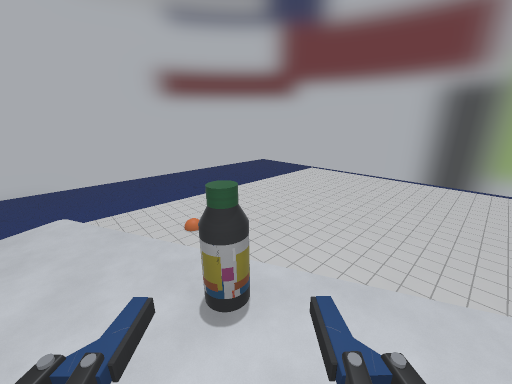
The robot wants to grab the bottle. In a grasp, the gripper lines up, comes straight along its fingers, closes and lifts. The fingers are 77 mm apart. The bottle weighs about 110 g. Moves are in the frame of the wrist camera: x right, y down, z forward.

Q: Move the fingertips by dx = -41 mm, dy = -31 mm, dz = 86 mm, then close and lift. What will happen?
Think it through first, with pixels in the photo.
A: Open fingertips: [152, 219] and [239, 219]
Their height above the table: 86 mm
Way in: a finger hits the bottle at [239, 228].
Answer: A finger hits the bottle on the way in.

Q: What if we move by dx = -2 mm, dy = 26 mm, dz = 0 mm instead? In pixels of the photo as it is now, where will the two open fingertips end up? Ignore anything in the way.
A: [150, 357] and [305, 356]

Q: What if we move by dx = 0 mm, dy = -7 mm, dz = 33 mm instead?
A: [177, 268] and [297, 267]

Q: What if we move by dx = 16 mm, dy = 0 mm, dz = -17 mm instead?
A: [173, 325] and [357, 324]

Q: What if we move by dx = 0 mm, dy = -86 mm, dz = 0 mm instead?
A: [154, 131] and [309, 130]

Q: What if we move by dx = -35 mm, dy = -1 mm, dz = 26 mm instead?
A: [117, 281] and [242, 280]

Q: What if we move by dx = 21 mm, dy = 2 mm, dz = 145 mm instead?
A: [230, 242] and [298, 242]

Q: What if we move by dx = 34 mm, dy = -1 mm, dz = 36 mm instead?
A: [230, 275] and [348, 274]

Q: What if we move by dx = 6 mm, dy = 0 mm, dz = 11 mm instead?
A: [174, 294] and [316, 293]
